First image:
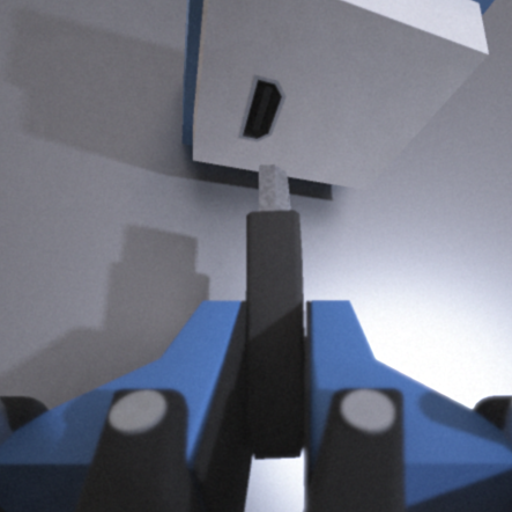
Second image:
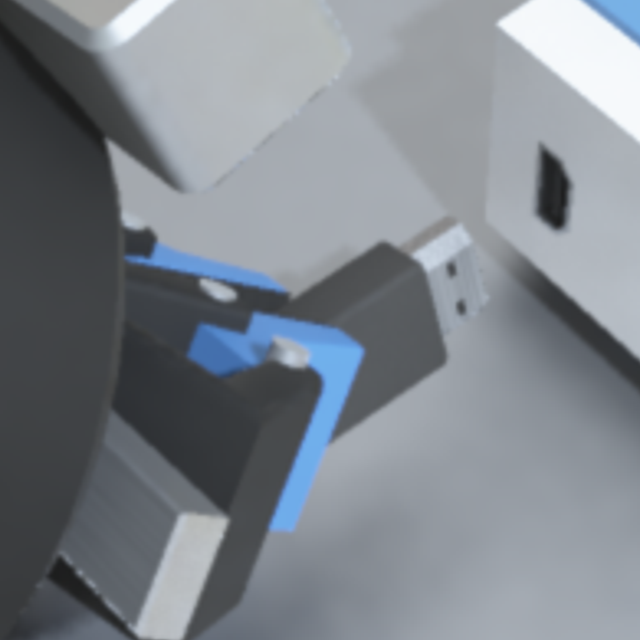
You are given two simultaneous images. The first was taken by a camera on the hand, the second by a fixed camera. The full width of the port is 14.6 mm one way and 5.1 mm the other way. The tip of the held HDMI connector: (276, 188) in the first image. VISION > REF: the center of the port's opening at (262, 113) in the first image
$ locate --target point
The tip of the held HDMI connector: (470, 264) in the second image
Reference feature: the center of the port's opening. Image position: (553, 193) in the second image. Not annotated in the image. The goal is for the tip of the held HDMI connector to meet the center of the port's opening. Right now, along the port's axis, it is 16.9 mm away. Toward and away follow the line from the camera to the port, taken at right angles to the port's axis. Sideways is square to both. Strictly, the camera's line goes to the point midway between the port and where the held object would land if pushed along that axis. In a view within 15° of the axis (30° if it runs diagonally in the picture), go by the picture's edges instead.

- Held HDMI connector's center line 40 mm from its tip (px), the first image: (280, 413)
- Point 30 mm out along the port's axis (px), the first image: (266, 257)
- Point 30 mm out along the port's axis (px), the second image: (384, 316)
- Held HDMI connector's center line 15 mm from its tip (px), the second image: (380, 324)
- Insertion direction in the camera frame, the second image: [0.80, -0.44, 0.40]
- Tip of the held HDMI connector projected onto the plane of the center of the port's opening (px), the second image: (564, 196)
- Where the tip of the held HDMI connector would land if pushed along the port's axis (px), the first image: (273, 110)
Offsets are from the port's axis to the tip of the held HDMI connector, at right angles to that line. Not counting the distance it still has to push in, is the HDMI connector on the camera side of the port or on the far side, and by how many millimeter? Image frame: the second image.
On the camera side, 2 mm.
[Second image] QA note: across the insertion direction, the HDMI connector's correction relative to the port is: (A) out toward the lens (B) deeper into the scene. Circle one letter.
B
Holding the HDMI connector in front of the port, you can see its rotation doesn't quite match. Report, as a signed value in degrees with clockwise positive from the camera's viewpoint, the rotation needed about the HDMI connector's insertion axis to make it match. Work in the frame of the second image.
+21 degrees
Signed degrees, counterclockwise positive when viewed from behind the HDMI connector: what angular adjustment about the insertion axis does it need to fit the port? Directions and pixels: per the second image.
-21
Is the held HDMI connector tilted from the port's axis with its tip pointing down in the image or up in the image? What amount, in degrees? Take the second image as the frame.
Down, 2°
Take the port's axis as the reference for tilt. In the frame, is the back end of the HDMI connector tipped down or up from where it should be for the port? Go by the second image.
up
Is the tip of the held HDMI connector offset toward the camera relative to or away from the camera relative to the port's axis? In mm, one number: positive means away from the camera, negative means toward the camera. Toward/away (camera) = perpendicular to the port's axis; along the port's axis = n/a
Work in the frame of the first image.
-1
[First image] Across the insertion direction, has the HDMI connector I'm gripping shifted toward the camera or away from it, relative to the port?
It has shifted toward the camera.
